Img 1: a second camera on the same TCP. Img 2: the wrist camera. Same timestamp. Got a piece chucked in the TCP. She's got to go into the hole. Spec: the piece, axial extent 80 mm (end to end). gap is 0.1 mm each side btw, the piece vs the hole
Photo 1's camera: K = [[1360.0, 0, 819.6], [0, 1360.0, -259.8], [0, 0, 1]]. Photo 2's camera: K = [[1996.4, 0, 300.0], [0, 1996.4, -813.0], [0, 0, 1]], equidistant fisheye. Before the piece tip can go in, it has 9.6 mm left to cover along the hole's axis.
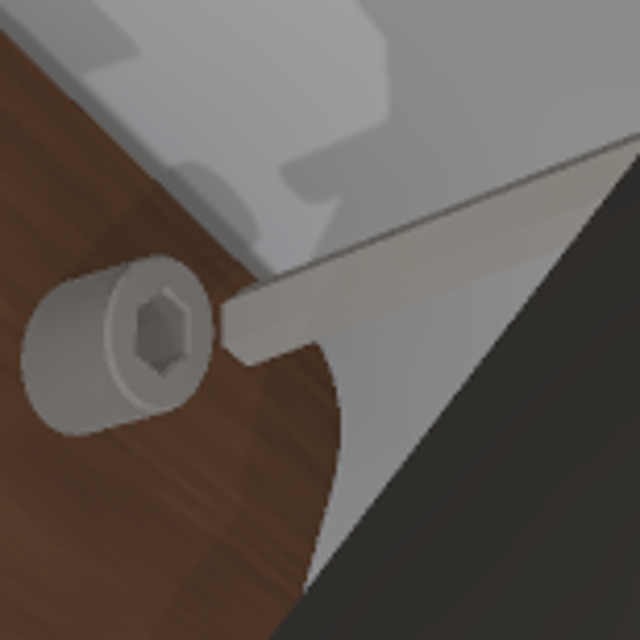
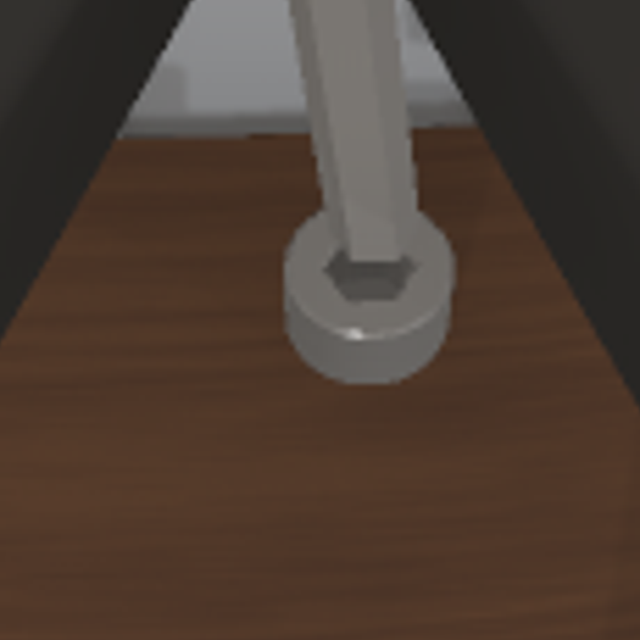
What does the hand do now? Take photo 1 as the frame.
Swing the piece's rear end 4 degrees toward the bottom of the picture and 4 degrees to the far side, pivoting on its tip. Turn it 3 degrees counterclockwise, as seen from its rear end. Shift the piece 1.7 mm toward the top of the picture and 1.5 mm to the far side. Then push it straight in.
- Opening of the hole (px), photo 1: [164, 330]
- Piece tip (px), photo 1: [243, 327]
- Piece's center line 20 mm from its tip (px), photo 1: [425, 257]
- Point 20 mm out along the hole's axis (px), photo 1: [350, 276]
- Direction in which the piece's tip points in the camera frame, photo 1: [-0.88, 0.40, 0.23]
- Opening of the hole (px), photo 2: [369, 264]
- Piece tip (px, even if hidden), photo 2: [375, 231]
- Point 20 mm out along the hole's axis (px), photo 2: [376, 137]
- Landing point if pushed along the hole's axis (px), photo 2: [371, 288]
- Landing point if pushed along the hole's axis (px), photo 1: [155, 353]
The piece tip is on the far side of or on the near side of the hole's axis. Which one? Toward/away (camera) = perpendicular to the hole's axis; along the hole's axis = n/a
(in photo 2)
Near side
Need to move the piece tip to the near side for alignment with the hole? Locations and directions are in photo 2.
No
